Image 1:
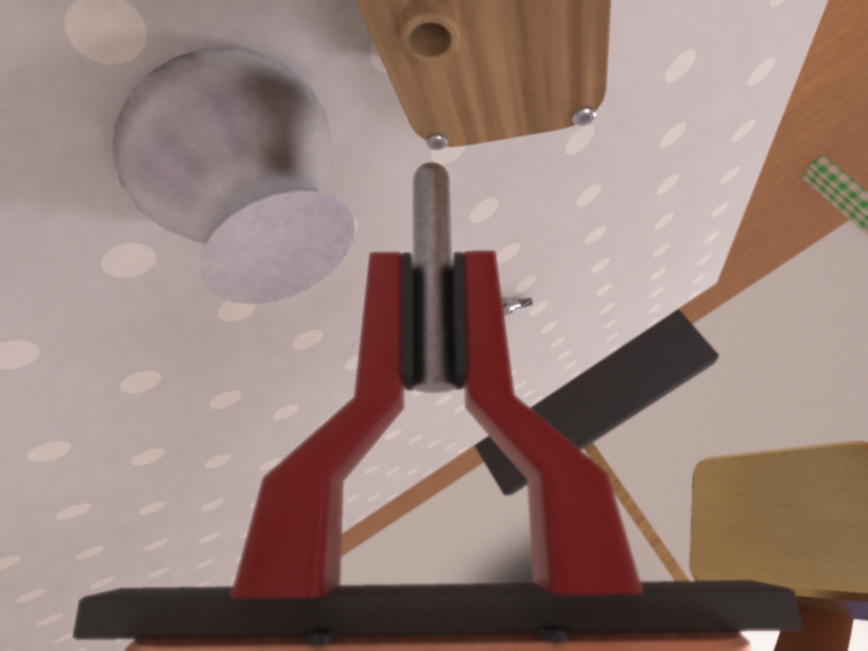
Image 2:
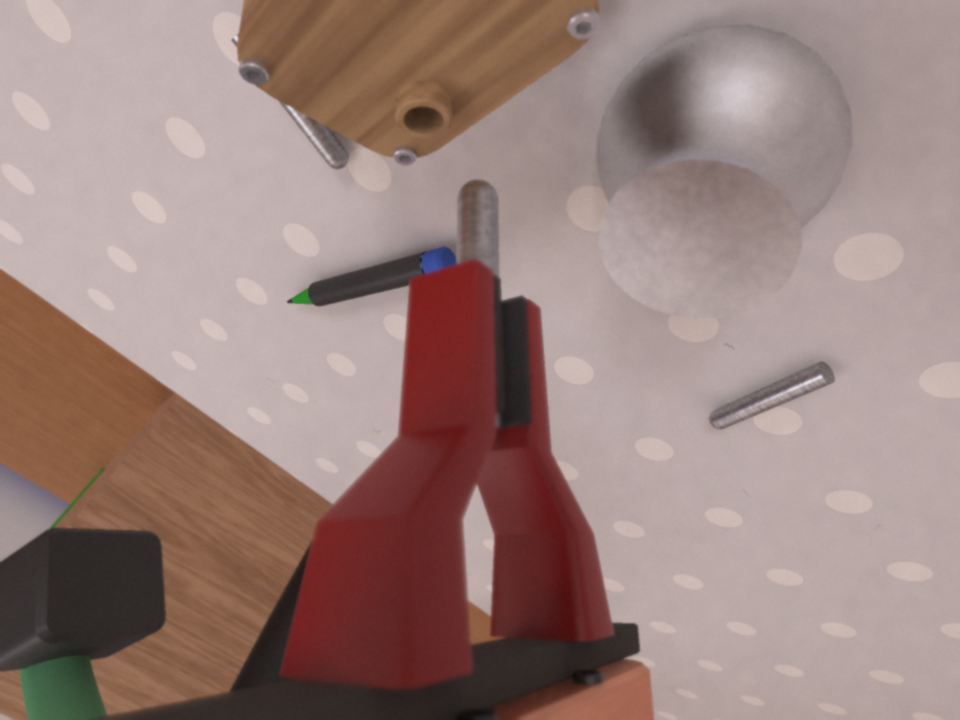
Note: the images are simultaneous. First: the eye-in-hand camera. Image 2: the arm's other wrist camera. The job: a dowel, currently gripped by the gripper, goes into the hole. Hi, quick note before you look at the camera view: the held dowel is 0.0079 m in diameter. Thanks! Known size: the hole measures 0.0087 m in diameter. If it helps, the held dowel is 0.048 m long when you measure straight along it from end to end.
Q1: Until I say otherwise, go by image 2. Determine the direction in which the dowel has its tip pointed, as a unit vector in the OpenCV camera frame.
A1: [0.00, -0.95, 0.33]

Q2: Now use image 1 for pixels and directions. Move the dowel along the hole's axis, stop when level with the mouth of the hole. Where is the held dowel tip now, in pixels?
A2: (430, 88)

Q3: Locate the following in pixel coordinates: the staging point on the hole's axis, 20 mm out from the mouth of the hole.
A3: (431, 121)

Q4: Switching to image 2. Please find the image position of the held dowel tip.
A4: (477, 183)

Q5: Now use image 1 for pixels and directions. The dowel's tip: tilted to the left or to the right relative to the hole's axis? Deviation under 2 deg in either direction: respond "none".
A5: none

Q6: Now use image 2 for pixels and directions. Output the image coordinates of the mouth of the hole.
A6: (423, 120)

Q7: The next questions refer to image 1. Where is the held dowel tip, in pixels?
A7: (431, 165)

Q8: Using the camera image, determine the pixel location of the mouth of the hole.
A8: (430, 40)

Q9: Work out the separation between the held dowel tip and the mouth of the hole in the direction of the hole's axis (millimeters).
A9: 20.6

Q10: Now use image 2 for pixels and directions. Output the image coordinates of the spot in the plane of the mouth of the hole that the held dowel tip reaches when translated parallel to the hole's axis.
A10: (477, 97)

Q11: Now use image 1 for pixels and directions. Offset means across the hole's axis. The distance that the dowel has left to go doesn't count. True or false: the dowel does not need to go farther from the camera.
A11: True

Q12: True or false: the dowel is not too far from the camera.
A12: False

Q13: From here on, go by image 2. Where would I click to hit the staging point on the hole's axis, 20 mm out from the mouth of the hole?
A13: (421, 201)

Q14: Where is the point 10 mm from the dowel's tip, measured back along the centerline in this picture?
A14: (477, 228)

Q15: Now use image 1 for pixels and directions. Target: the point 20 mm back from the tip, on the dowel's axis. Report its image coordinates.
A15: (432, 249)

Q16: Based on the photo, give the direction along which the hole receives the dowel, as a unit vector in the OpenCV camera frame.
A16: [-0.01, -0.94, 0.34]
